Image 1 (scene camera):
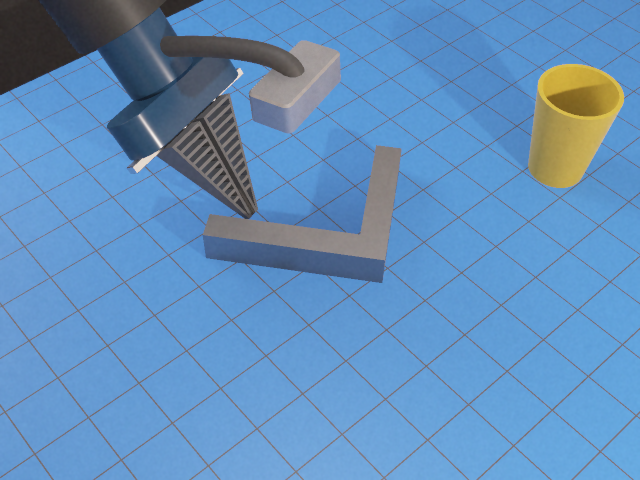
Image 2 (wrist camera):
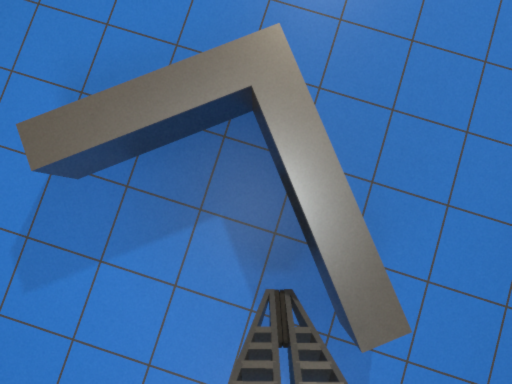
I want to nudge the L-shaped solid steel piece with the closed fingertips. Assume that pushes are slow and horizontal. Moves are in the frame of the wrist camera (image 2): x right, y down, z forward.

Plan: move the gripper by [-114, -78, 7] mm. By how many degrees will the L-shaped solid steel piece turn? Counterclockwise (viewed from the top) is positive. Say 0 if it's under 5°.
-14
